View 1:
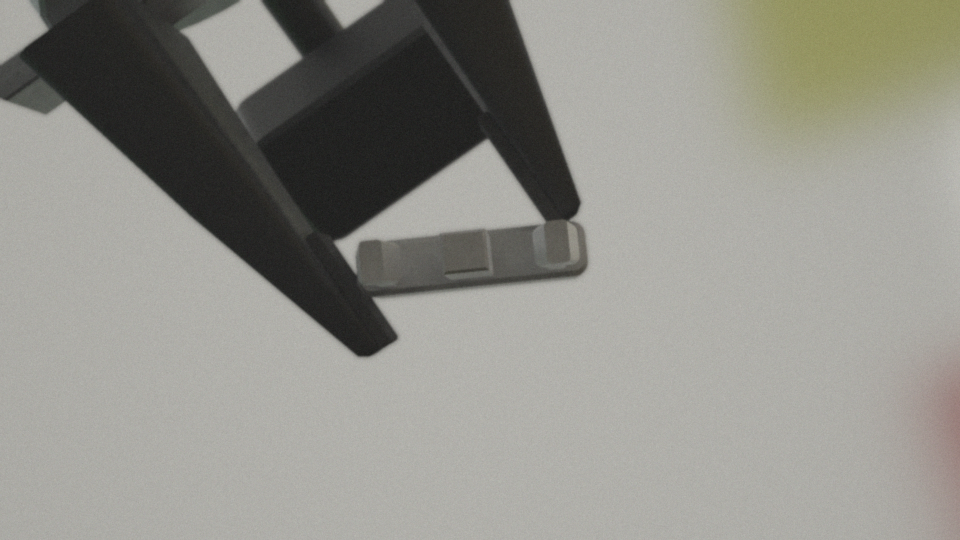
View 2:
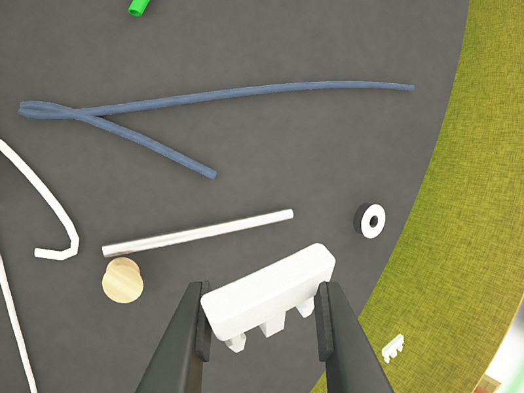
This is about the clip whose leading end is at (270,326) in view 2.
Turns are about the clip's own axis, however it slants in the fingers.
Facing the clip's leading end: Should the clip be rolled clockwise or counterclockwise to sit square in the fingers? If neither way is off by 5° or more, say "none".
Counterclockwise

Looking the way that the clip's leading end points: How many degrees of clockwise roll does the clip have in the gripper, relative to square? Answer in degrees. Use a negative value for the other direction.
-29

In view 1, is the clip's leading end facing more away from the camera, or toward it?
Toward

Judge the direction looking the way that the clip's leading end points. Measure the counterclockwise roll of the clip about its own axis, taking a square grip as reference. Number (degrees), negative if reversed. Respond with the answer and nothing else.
29

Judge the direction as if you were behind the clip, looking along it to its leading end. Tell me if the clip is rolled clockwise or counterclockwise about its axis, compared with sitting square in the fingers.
Counterclockwise
